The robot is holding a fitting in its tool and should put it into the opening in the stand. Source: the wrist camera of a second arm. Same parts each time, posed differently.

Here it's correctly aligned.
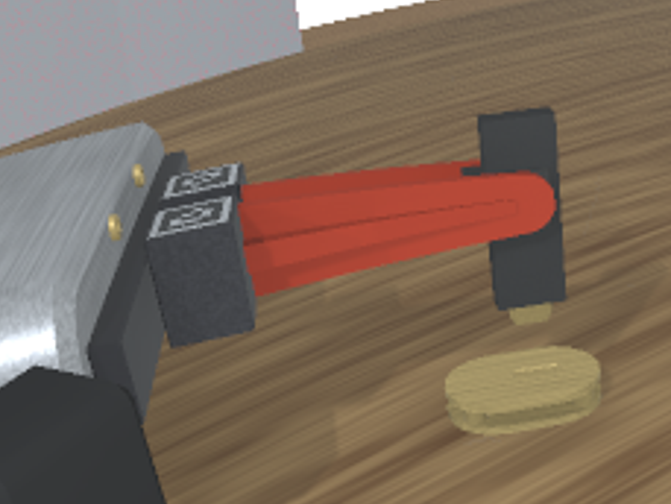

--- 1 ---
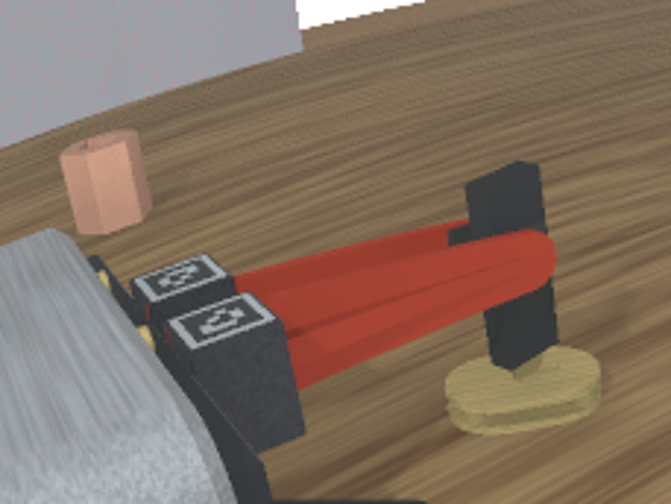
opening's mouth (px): [535, 369]
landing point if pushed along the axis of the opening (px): [528, 379]

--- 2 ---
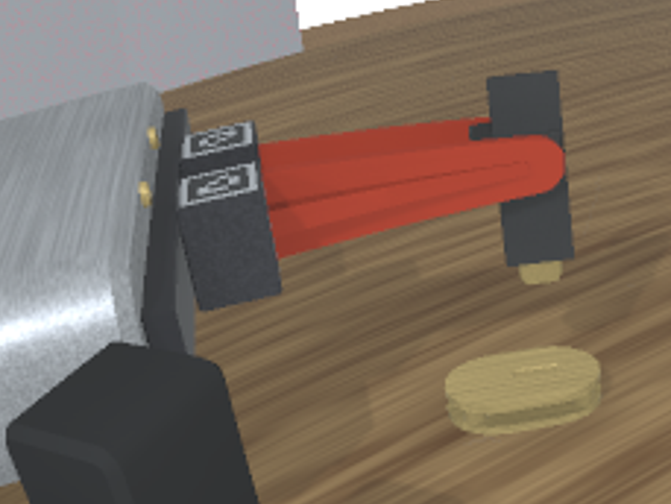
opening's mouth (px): [535, 369]
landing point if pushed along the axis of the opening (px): [547, 350]

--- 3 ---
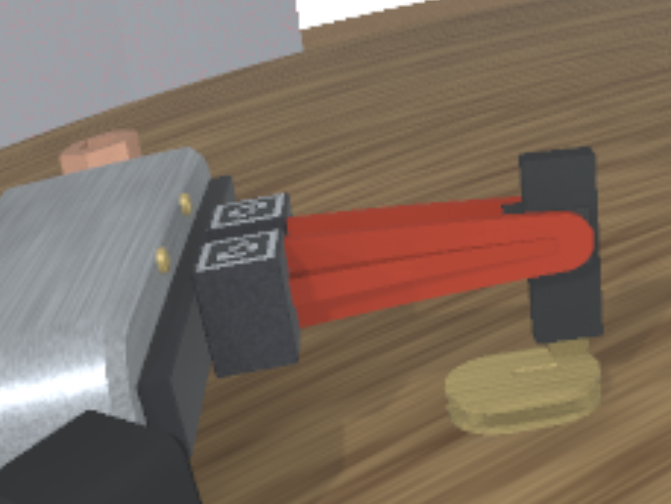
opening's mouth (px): [535, 369]
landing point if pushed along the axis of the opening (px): [569, 365]

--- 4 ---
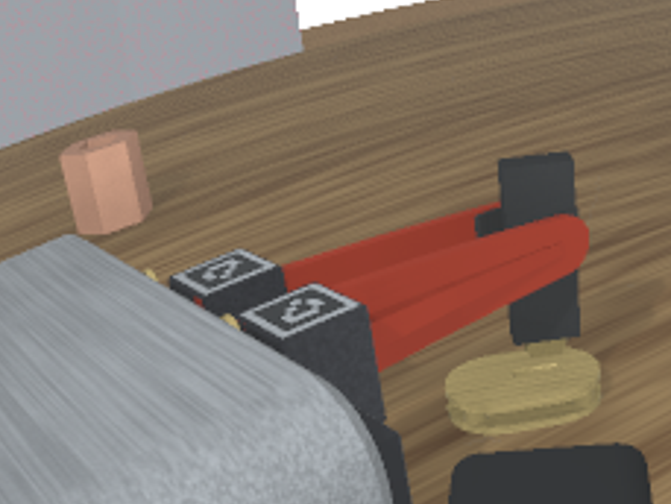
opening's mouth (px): [535, 369]
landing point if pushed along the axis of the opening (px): [546, 360]

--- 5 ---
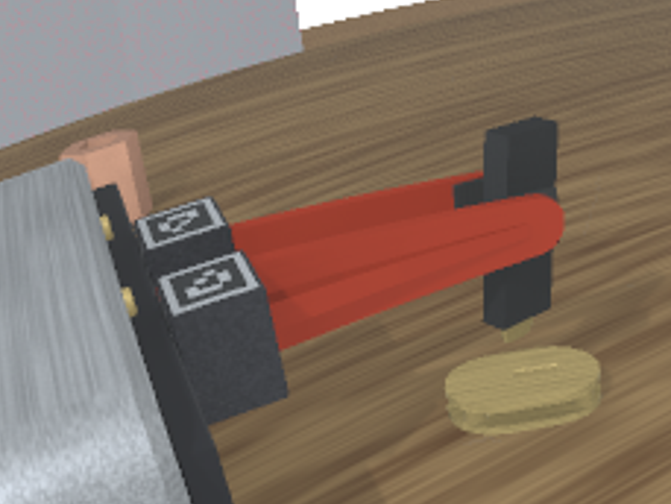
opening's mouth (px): [535, 369]
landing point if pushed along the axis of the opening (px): [521, 382]
